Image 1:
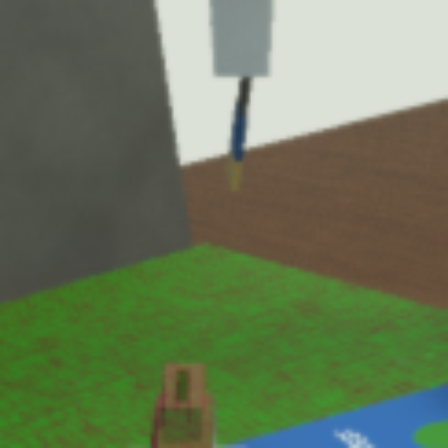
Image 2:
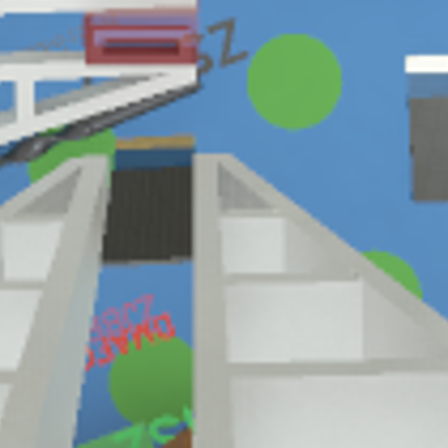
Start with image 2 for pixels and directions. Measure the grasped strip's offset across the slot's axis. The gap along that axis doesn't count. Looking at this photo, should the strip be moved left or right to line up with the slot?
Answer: It should be moved left.
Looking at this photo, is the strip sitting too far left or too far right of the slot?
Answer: It's sitting too far right.
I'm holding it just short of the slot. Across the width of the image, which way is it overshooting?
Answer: To the right.
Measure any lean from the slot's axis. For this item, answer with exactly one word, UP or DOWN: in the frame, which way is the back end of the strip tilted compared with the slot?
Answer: DOWN
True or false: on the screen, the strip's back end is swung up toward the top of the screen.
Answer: False
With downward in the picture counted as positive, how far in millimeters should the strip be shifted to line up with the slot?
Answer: -7.3 mm
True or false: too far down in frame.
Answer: True
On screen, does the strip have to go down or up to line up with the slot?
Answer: Up
